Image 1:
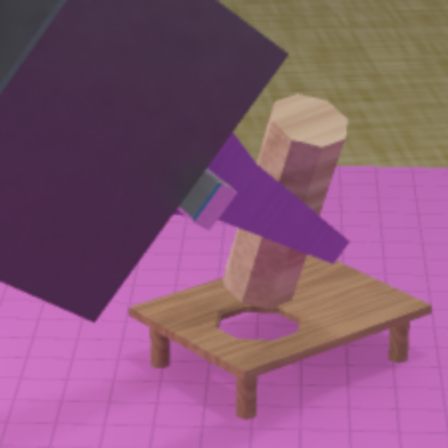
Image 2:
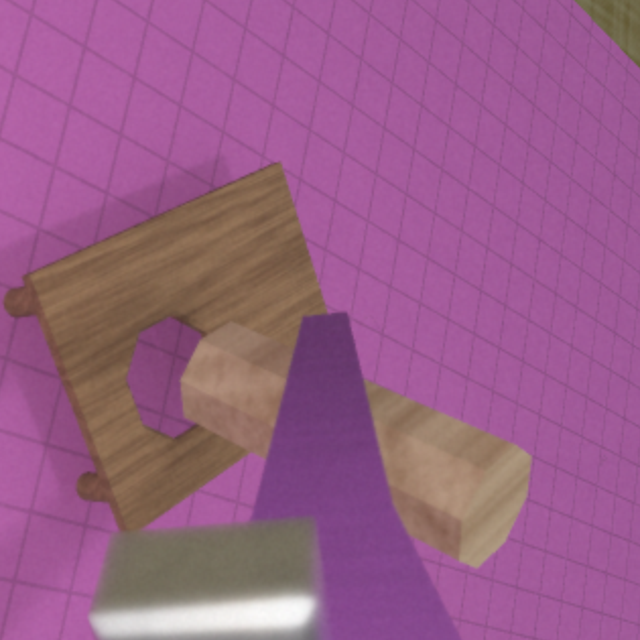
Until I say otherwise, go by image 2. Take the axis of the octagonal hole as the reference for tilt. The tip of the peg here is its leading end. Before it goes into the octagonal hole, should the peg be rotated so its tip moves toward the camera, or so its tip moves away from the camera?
It should be rotated so its tip moves away from the camera.
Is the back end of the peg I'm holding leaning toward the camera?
No.
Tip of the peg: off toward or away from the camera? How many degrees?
Toward, 6.7°
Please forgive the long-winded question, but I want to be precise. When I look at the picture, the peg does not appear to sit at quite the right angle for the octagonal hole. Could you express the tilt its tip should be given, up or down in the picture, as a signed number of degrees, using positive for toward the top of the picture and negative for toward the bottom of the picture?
-21.7°
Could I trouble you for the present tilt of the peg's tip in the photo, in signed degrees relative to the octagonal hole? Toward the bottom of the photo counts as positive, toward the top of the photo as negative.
-21.7°
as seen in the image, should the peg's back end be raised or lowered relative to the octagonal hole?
it should be raised.
